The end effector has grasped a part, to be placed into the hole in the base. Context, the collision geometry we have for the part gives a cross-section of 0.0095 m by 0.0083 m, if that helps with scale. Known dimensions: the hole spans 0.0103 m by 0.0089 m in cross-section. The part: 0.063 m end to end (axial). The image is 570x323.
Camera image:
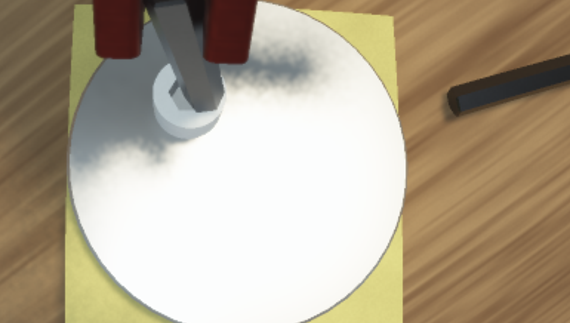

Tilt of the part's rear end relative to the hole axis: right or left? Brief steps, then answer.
Tip at [204, 95]
50 mm back along its center line: [178, 13]
If it were straight, that would be at [224, 15]
The difference has a component of 45.8 px left
At about 6.08 px/mm, that's 45.8 / 6.08 = 7.5 mm
Its rear end leans asin(7.5 / 50) = 9° that way, so its tip points right
So: Left
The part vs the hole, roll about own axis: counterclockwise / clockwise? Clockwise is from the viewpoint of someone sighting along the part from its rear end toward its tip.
Counterclockwise
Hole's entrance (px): [189, 92]
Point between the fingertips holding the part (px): [172, 36]
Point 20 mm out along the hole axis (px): [193, 66]
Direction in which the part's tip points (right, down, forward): [0.08, 0.07, 0.99]
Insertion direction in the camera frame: [-0.07, 0.06, 1.00]
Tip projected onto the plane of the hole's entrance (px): [204, 96]
